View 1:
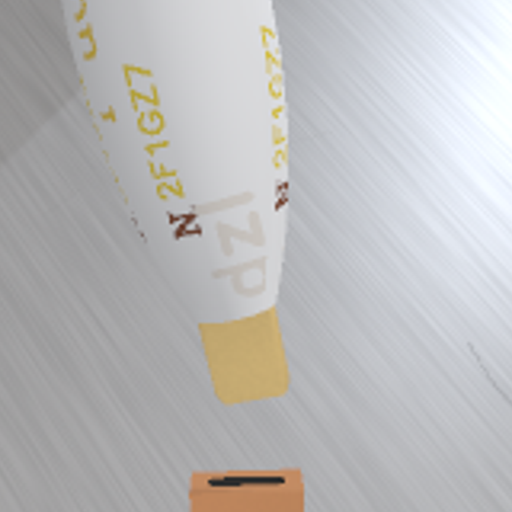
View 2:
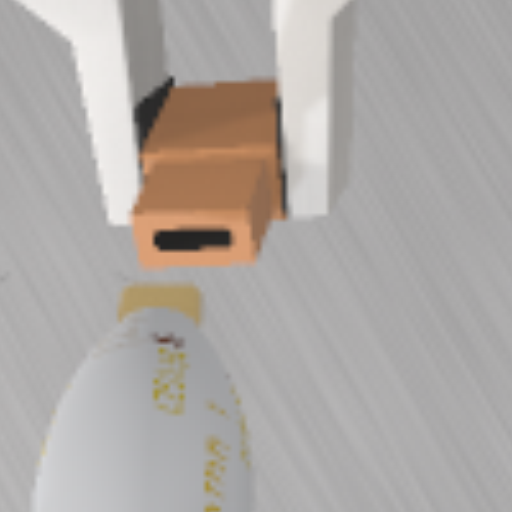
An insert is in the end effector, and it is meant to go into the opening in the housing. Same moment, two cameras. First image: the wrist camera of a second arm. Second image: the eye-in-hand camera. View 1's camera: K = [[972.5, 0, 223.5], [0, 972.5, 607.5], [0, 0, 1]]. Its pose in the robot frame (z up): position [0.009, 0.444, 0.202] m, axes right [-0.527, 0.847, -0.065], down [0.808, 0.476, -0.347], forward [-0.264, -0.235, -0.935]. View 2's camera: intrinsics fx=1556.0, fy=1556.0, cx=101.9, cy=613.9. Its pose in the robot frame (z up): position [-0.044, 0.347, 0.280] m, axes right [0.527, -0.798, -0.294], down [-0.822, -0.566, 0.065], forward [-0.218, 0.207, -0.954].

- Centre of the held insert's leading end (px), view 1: [254, 397]
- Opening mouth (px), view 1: [246, 481]
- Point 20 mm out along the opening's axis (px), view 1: [242, 334]
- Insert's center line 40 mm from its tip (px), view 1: [178, 60]
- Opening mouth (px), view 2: [192, 239]
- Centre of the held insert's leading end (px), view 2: [161, 291]
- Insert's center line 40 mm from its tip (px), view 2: [144, 481]
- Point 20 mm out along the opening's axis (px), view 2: [157, 328]
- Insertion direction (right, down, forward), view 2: [0.25, -0.70, 0.67]
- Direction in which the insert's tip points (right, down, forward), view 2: [0.07, -0.65, 0.75]
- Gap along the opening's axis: 1.17 cm
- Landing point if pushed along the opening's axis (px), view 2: [182, 240]
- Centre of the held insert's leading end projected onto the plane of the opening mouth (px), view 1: [256, 480]
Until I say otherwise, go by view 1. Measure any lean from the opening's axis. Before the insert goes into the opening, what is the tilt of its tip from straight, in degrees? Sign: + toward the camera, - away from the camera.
-3°
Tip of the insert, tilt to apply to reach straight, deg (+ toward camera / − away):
3°
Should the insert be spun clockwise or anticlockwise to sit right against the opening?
anticlockwise
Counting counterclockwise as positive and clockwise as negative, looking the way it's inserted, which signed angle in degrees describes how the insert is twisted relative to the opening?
-8°
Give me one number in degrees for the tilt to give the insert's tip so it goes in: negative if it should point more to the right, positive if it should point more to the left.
+11°
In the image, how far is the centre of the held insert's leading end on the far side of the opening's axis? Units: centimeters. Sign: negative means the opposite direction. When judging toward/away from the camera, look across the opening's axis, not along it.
0.02
